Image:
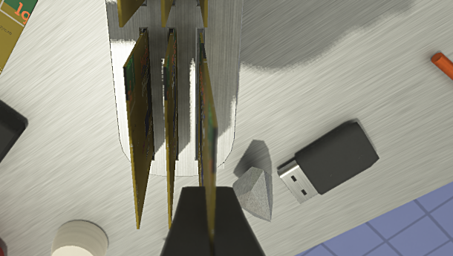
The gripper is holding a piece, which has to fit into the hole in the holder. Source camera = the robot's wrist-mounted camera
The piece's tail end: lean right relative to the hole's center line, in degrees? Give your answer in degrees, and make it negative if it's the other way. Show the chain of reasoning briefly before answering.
Tip at (199, 104)
50 mm back along its center line: (204, 164)
If it were straight, that would be at (203, 163)
The difference has a component of 0.8 px right
At about 3.48 px/mm, that's 0.8 / 3.48 = 0.2 mm
Its tail end leans asin(0.2 / 50) = 0° that way
So: 0

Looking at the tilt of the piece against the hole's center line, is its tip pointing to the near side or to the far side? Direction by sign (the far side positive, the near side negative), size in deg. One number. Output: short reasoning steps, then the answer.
Tip at (199, 104)
50 mm back along its center line: (204, 164)
If it were straight, that would be at (203, 163)
The difference has a component of 0.8 px to the far side
At about 3.06 px/mm, that's 0.8 / 3.06 = 0.3 mm
Its tail end leans asin(0.3 / 50) = 0° that way
So: 0

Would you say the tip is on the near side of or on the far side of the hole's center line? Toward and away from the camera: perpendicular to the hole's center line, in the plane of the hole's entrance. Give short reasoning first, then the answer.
Tip at (199, 104), hole at (199, 100)
Gap along the axis ≈ 6.7 mm
Pushed straight in, it lands at (199, 98)
Its miss has a component of 1.5 px to the near side
Scale that way ≈ 2.34 px/mm
Offset = 1.5 / 2.34 = 0.6 mm
So: near side

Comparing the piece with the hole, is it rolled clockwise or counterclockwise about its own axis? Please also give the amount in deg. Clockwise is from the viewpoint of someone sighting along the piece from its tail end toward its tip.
0°

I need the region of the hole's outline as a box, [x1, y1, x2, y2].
[195, 28, 203, 159]

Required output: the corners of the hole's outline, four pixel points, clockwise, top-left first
(197, 28), (203, 28), (201, 159), (195, 159)

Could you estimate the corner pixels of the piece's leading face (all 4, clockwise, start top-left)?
(199, 36), (202, 36), (200, 161), (197, 161)

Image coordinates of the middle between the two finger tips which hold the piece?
(206, 193)

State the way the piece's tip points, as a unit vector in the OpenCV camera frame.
[-0.01, -0.52, 0.85]

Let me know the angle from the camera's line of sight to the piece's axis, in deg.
20°

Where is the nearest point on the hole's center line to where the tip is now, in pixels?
(199, 105)
